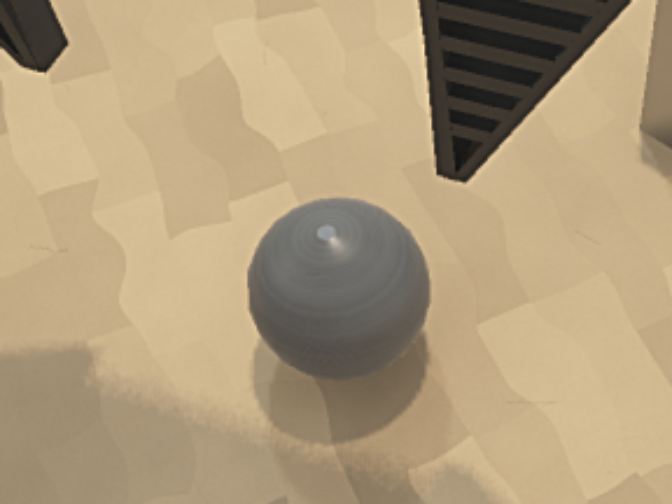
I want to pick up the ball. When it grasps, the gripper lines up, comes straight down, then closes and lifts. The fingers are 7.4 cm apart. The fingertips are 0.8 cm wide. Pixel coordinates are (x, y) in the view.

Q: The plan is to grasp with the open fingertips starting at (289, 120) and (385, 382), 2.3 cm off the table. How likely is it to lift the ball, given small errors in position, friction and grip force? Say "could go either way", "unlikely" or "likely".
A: likely
